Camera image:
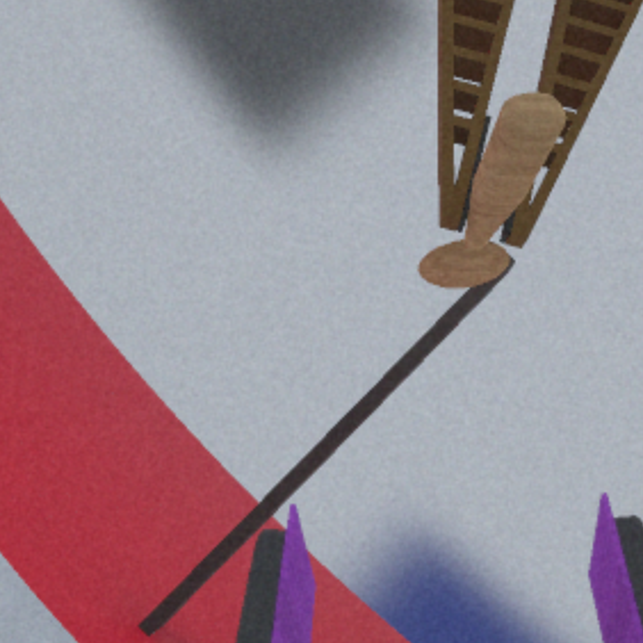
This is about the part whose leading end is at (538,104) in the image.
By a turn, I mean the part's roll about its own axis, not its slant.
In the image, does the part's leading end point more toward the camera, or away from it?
Toward

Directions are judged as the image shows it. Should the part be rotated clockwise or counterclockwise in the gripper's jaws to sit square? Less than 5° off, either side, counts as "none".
Clockwise

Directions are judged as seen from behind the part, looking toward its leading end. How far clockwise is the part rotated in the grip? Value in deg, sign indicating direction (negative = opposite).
+15
